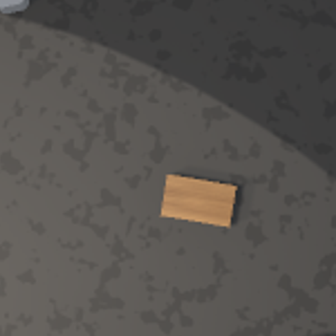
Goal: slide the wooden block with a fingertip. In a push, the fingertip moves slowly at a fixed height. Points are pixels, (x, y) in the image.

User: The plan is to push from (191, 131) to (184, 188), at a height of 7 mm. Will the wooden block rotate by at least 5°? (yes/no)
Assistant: yes
